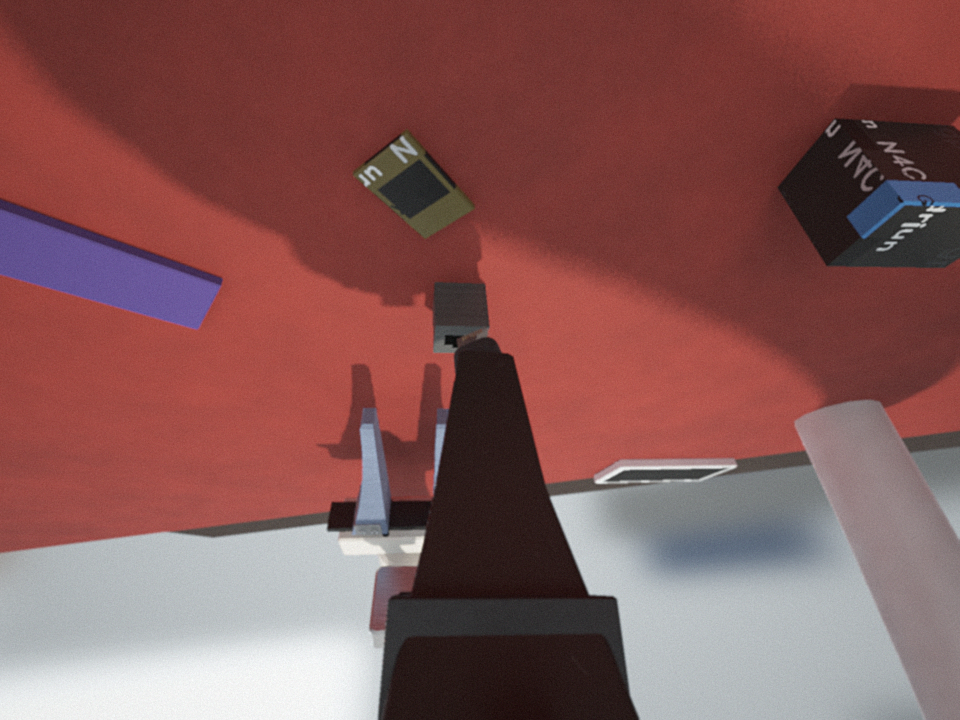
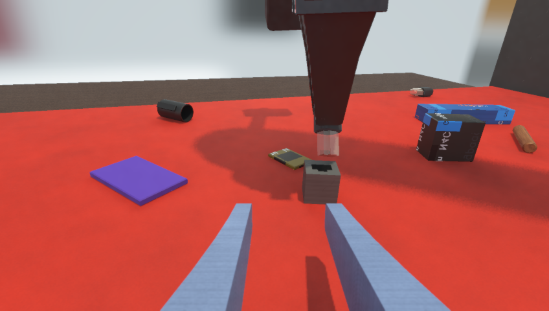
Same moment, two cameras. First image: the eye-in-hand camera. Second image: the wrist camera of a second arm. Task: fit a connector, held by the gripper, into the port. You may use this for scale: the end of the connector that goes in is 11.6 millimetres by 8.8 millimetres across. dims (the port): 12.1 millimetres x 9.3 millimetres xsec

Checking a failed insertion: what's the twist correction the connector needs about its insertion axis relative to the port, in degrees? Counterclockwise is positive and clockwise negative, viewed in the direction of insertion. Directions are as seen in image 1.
-28°
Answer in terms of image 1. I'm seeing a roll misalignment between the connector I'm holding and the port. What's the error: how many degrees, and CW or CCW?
28° CCW
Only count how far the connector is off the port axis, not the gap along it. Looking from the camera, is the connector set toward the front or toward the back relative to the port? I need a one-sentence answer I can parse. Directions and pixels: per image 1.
It is set toward the front.
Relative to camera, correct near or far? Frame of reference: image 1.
Far
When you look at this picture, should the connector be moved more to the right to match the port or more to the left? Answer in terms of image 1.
left
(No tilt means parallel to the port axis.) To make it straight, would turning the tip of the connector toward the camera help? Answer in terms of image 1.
Yes
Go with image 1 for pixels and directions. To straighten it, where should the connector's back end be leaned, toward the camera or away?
It should be leaned away from the camera.
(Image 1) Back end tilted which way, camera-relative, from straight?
Toward the camera.
